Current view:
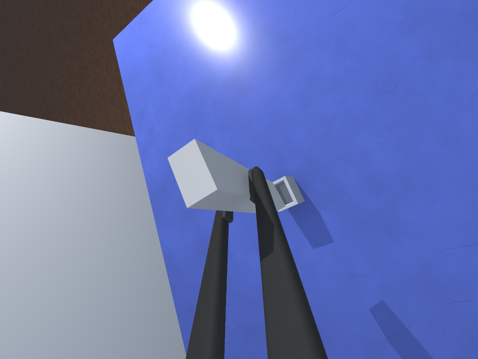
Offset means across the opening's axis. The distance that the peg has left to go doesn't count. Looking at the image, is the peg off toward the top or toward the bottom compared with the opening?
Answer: It's off toward the bottom of the image.
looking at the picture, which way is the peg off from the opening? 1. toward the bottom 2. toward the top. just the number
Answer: 1
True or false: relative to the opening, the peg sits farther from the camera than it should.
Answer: False
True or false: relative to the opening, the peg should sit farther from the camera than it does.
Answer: True
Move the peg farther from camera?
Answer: Yes
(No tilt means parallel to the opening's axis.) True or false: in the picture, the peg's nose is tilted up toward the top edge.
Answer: False
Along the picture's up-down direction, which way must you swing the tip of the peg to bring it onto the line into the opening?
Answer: Upward
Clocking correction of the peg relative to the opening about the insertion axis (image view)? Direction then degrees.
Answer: CW 5 deg
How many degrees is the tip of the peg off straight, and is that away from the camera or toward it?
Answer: 7°, away from the camera
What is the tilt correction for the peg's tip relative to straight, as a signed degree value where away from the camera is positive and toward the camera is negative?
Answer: -7°
